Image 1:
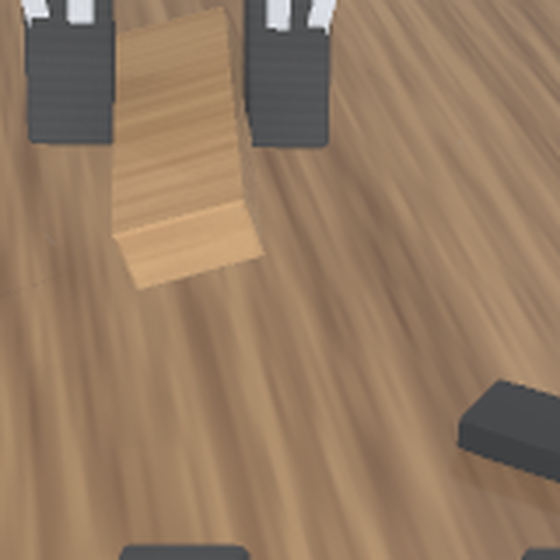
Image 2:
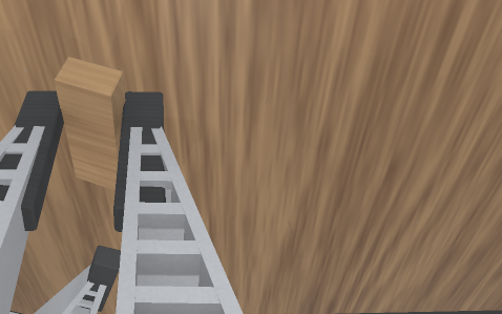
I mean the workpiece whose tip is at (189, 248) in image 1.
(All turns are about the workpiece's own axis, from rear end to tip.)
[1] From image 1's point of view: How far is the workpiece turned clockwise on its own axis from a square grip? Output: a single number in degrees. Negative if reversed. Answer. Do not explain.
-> -19
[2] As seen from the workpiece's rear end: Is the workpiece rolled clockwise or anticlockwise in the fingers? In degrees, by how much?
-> 19° clockwise
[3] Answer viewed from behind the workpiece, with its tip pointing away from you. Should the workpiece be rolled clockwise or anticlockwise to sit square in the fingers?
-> Anticlockwise
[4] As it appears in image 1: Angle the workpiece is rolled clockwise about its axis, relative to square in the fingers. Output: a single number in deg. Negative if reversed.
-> -19
